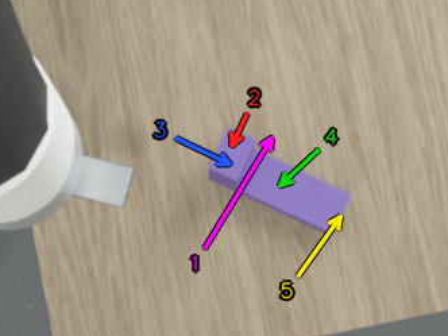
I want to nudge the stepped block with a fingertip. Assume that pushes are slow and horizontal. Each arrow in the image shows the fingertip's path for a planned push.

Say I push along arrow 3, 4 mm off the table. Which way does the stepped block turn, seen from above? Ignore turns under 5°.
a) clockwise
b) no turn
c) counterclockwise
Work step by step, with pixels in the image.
The push goes from (176, 138) to (229, 164).
In the image, it goes mostly right.
The center of mass is at (263, 177).
The push's line passes through the center of mass.
Pushing right, through the center of mass, slides it with almost no turn.
Answer: b
